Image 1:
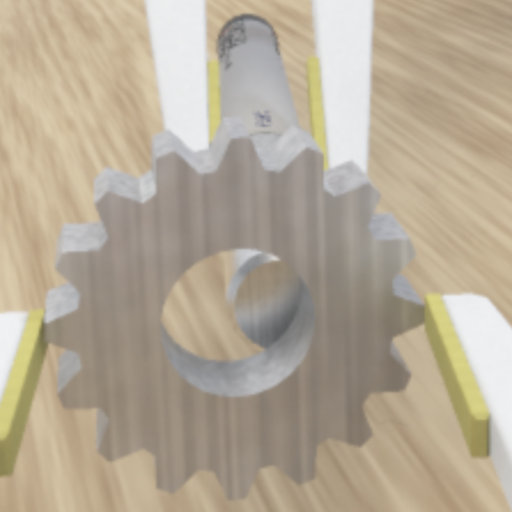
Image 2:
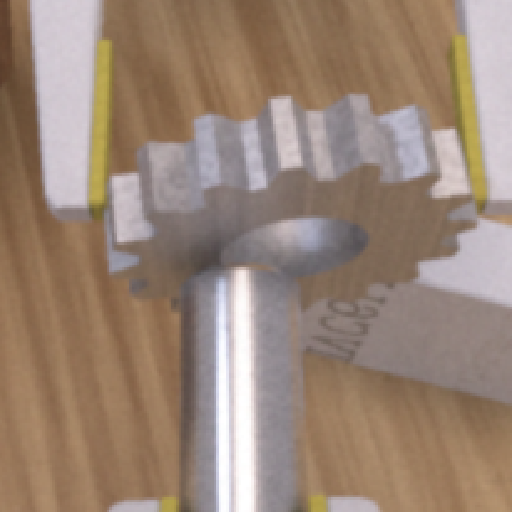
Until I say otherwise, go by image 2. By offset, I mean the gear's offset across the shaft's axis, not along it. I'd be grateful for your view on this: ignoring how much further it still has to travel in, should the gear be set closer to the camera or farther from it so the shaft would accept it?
farther
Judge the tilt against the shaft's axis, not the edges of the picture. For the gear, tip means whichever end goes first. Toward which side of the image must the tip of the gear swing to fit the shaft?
Left
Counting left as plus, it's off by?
-6 mm
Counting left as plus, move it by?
6 mm
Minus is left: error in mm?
6 mm
